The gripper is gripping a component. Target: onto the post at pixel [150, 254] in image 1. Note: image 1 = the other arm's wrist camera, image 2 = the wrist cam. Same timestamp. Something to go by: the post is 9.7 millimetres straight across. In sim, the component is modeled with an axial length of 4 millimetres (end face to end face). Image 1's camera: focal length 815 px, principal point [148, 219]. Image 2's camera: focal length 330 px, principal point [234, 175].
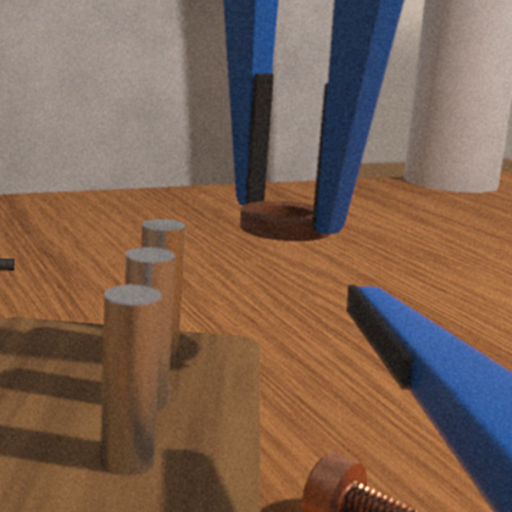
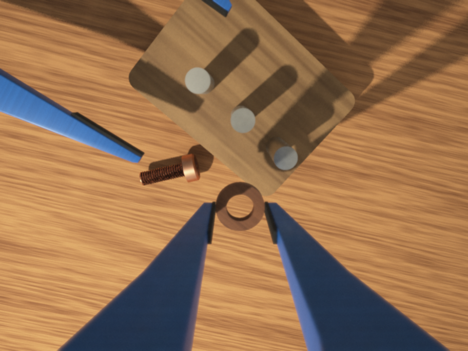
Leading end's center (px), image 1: [285, 229]
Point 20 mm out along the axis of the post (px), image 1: [154, 153]
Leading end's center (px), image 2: [239, 204]
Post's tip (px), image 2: [242, 120]
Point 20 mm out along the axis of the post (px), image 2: [245, 125]
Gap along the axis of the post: 1 mm
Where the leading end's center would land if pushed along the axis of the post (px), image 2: [239, 203]
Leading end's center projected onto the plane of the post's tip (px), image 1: [285, 234]
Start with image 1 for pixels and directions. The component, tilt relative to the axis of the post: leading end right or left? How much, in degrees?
Right, 1°
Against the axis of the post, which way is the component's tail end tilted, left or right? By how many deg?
Left, 1°
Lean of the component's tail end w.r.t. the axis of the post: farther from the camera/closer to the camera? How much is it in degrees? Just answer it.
Farther, 1°
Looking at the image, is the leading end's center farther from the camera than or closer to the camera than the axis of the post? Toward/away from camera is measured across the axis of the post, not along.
Farther
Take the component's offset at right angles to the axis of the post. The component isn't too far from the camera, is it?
Yes, it is.
